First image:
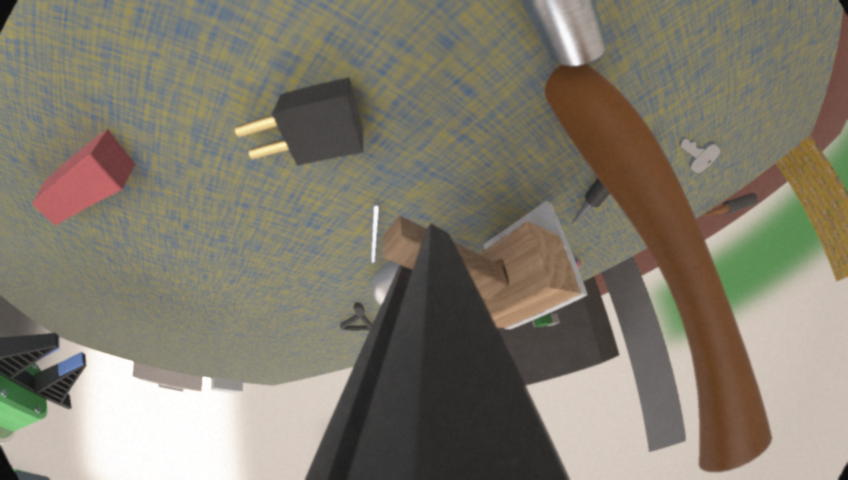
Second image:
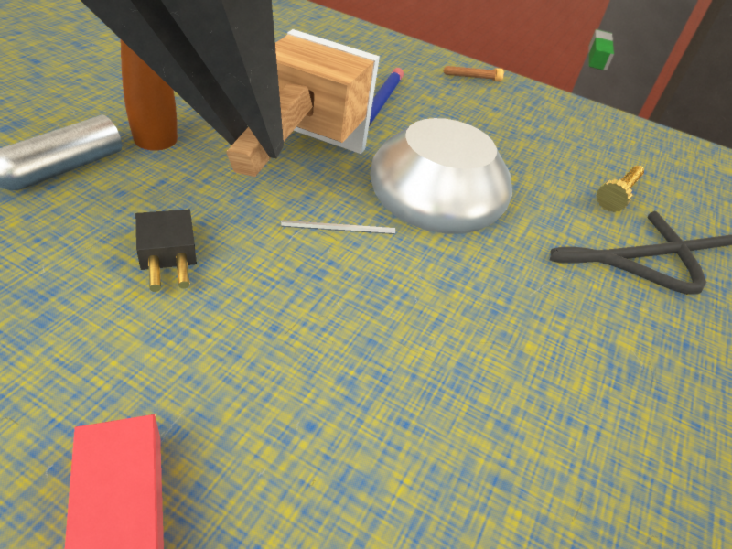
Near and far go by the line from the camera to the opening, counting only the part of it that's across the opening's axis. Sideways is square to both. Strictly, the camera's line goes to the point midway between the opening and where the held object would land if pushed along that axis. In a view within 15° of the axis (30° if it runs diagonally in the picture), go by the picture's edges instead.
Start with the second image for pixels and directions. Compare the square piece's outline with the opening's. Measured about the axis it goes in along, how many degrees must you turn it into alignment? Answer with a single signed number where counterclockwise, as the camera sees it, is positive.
-12 degrees
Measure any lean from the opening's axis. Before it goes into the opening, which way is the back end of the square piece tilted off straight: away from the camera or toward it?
The back end is tilted 9° away from the camera.
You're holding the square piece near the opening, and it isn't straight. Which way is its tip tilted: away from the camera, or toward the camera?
toward
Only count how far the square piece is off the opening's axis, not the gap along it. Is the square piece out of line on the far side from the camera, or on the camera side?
On the camera side, 2.4 mm.
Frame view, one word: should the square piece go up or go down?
down
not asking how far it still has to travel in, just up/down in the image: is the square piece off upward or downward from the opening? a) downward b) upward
b
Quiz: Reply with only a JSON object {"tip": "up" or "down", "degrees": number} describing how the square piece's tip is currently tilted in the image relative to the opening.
{"tip": "up", "degrees": 7}
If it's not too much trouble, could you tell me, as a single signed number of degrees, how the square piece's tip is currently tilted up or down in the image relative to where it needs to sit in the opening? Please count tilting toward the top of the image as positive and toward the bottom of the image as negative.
+7°
